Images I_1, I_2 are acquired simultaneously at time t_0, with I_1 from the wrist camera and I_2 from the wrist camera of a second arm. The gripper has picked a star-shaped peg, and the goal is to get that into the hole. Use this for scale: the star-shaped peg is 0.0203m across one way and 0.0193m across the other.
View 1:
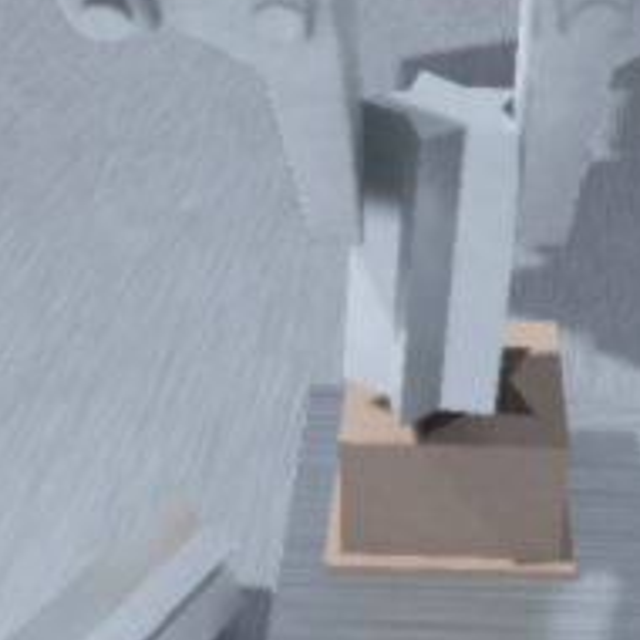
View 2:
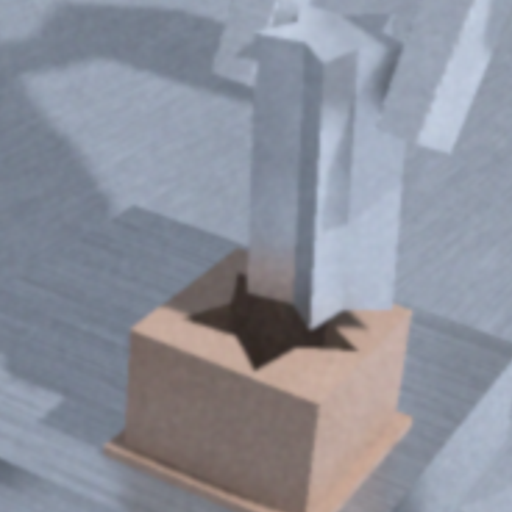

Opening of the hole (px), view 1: [455, 377]
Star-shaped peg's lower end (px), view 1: [425, 381]
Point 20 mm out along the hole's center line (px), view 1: [460, 251]
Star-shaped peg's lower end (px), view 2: [323, 288]
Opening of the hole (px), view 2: [275, 319]
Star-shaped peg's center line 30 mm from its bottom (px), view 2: [333, 95]
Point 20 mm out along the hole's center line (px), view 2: [288, 194]
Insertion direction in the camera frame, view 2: [-0.12, 0.89, 0.45]
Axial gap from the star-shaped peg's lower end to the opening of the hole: 3.7 mm
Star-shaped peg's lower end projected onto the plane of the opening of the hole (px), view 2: [320, 310]
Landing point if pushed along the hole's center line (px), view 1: [424, 404]
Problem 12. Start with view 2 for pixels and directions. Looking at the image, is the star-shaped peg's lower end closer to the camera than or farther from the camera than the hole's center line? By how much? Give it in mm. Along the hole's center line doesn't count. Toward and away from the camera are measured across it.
Farther, 3.6 mm
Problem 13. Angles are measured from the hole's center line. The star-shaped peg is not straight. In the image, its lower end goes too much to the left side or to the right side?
right
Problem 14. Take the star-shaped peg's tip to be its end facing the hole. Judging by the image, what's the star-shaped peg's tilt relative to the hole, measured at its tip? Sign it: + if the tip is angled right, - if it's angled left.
3°
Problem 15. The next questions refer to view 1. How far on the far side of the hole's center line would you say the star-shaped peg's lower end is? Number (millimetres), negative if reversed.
-5.9
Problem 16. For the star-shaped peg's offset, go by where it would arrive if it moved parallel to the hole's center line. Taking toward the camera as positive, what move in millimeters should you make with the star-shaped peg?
-5.9 mm
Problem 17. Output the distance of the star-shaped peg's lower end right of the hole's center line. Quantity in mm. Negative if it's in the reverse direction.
-4.0
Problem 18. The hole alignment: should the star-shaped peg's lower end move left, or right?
Right
